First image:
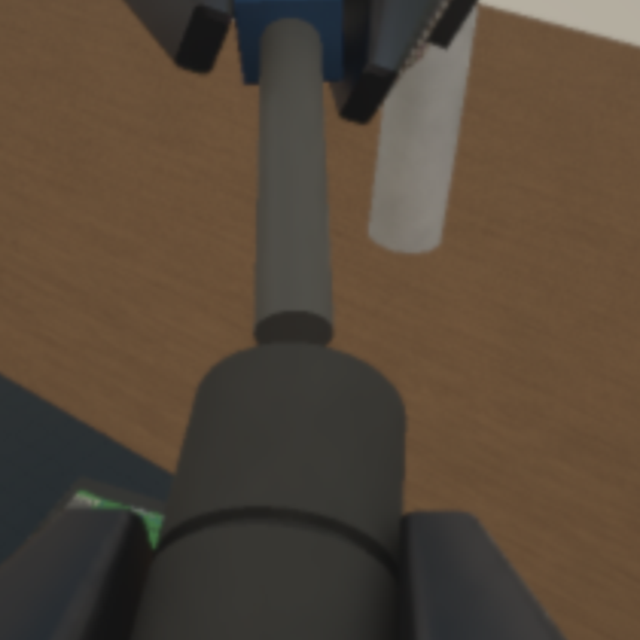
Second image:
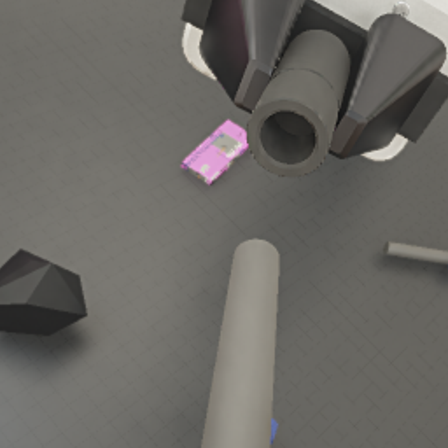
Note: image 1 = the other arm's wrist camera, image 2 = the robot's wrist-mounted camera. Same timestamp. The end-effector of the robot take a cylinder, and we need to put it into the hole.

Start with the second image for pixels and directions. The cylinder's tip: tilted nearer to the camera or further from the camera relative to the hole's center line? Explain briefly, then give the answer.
If it were straight, the cylinder would be seen about 42° from end-on
It's seen about 35° from end-on
Its back end leans 42 - 35 = 7° nearer to the camera, so its tip points further from the camera
Answer: Further
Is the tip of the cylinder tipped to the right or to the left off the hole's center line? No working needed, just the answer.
Left
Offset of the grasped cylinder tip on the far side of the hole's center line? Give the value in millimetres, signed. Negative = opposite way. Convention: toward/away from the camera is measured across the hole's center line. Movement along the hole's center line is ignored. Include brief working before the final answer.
The second image: tip at (256,258), hole at (286,140)
The first image: tip at (294,334), hole at (301,412)
Let g be the gap along the axis, d the offset away from the second image's camera, and s the offset to the right in the second image
s ≈ 3.2 mm
In the second image it looks 26.8 mm out along the axis: 0.49 g + 0.87 d - 0.02 s = 26.8
In the first image it looks 9.9 mm out along the axis: 0.78 g - 0.62 d - 0.03 s = 9.9
Solving: g = 25.8 mm, d = 16.3 mm
Answer: 16.3
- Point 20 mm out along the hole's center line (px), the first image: (321,275)
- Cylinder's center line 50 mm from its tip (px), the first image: (291,90)
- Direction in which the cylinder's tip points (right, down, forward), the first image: [0.08, 0.76, -0.65]
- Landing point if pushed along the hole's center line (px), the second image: (278,197)
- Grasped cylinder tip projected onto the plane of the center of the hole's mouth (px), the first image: (265,503)
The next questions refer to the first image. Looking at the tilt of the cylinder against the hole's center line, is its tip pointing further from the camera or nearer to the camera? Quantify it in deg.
Further, 8°
